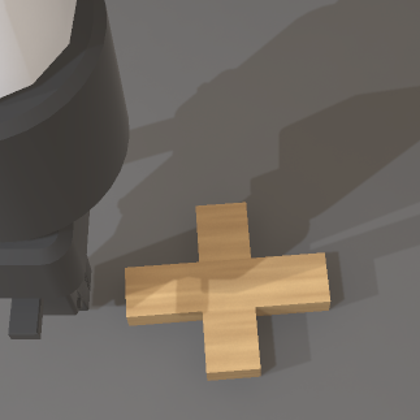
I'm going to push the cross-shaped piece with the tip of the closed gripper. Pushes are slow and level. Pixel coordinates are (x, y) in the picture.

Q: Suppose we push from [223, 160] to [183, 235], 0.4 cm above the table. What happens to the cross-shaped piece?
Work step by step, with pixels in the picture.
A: In the picture, it goes mostly down.
The center of mass is at [227, 289].
The push's line passes left of the center of mass.
Pushing down, left of the center of mass, turns it counterclockwise.
Answer: It slides, and turns counterclockwise by about 20° (seen from above).
